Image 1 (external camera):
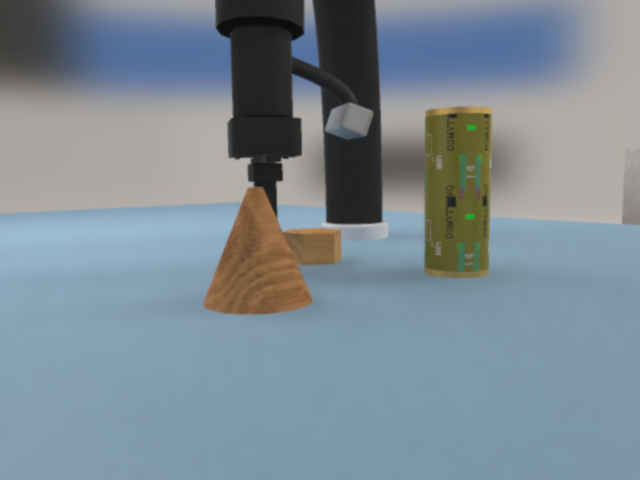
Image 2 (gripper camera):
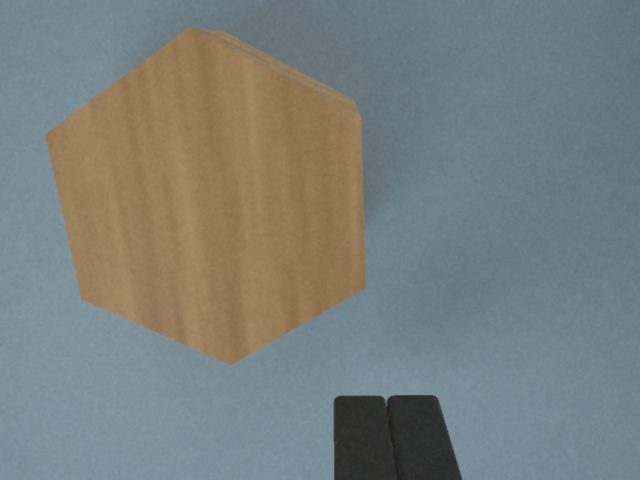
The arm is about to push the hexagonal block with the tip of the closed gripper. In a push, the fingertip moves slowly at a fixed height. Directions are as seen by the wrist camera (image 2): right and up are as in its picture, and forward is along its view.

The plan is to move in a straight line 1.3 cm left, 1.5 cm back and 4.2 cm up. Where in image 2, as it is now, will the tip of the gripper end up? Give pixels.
(323, 224)

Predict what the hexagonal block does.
It slides, and turns counterclockwise by about 25° (seen from above).
